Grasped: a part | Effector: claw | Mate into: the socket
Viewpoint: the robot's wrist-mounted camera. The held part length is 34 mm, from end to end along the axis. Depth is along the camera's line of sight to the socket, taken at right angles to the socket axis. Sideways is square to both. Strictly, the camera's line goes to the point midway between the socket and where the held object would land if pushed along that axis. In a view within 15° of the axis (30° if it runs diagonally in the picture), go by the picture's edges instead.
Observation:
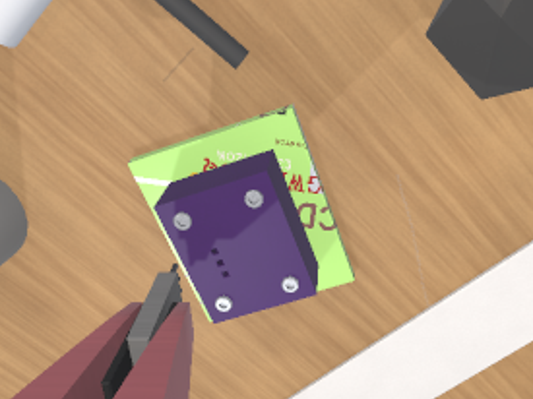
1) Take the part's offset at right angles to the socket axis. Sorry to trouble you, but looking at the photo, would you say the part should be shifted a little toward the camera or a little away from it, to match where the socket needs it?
toward
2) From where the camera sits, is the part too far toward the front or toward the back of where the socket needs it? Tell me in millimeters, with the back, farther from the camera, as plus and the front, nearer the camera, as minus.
+4 mm
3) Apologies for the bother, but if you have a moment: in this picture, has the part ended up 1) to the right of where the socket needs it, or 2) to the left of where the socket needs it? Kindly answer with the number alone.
2
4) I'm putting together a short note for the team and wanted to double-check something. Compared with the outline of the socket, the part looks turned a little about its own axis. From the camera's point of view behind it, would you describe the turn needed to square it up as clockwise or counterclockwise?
Counterclockwise
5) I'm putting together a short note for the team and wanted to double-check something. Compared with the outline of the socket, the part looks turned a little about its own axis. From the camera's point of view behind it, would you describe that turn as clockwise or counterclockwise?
Clockwise
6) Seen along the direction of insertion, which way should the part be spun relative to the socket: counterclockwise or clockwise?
It should be spun counterclockwise.
